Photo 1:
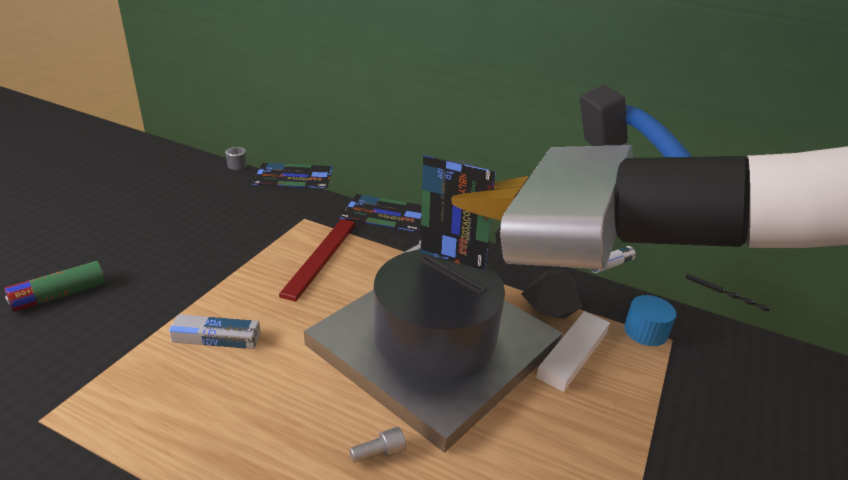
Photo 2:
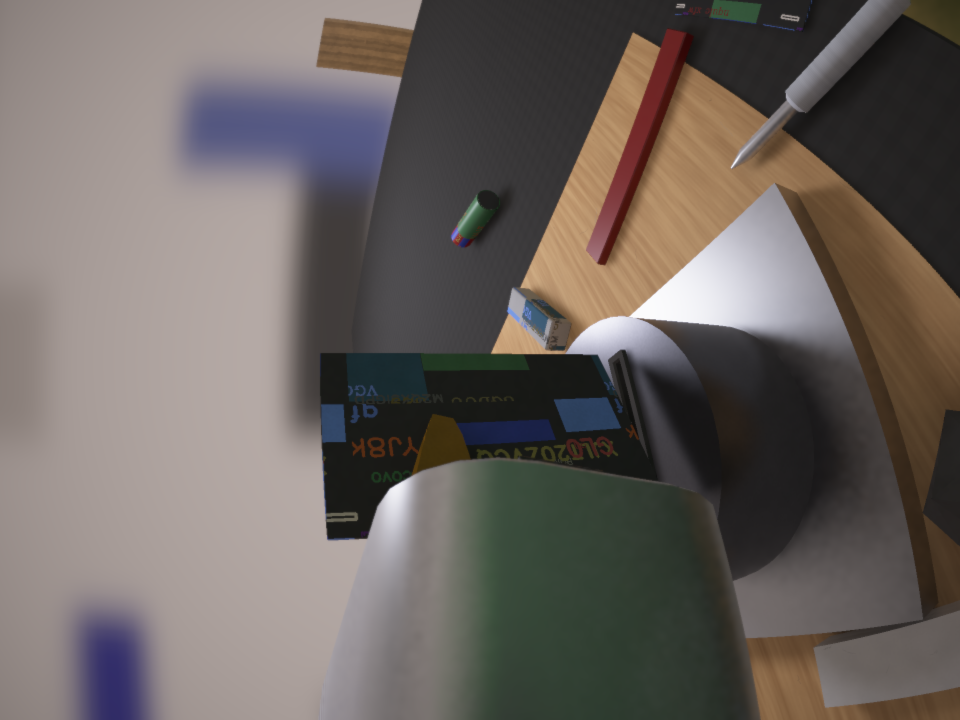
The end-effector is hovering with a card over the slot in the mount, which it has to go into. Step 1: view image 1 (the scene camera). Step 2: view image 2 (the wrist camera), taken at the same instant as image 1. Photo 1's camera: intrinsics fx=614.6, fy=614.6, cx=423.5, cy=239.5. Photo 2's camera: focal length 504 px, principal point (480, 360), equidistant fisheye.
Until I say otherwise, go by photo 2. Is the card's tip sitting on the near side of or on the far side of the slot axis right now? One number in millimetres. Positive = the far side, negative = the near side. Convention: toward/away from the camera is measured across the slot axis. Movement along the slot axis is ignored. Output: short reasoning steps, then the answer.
Photo 2: tip at (630, 421), slot at (636, 445)
Photo 1: tip at (452, 261), slot at (452, 272)
Let g be the gap along the axis, d the offset away from photo 2's camera, and s the offset downward in photo 2
s ≈ -7.1 mm
In photo 2 it looks 1.3 mm out along the axis: 0.78 g + 0.62 d + 0.02 s = 1.3
In photo 1 it looks 9.0 mm out along the axis: 0.81 g - 0.36 d - 0.46 s = 9.0
Solving: g = 5.2 mm, d = -4.2 mm
Final answer: -4.2
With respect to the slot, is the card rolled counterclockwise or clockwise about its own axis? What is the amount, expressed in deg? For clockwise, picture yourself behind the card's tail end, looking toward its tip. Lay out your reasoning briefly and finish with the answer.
Across its tip, its midline runs from (599, 358) to (664, 496)
Matched to the slot, that would run from (610, 343) to (649, 507)
So it's rolled about 18° counterclockwise
Final answer: 18° counterclockwise
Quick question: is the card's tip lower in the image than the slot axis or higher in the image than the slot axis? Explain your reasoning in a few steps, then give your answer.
Tip at (630, 421), slot at (636, 445)
Gap along the axis ≈ 5.2 mm
Pushed straight in, it lands at (643, 420)
Its miss has a component of 23.6 px toward the top of the picture
Scale that way ≈ 3.31 px/mm
Offset = 23.6 / 3.31 = 7.1 mm
Final answer: higher
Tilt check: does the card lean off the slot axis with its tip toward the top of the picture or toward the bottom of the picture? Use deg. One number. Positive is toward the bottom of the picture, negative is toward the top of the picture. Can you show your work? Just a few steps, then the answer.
Tip at (630, 421)
50 mm back along its center line: (465, 431)
If it were straight, that would be at (468, 428)
The difference has a component of 2.5 px toward the bottom of the picture
At about 3.99 px/mm, that's 2.5 / 3.99 = 0.6 mm
Its tail end leans asin(0.6 / 50) = 1° that way, so its tip points toward the top of the picture
Final answer: -1
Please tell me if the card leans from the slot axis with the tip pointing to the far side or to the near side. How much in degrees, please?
3° to the near side
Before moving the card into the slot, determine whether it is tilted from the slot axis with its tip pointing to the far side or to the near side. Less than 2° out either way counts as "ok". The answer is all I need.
near side
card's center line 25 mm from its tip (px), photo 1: (454, 234)
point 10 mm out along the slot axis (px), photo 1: (453, 262)
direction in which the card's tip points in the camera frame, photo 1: [-0.03, 0.81, 0.58]
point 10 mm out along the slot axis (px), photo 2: (610, 447)
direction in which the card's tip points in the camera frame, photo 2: [0.95, 0.00, 0.32]
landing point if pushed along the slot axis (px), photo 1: (451, 266)
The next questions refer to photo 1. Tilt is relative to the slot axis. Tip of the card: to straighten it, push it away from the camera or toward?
Toward
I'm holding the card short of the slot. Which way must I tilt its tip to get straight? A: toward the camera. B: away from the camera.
A
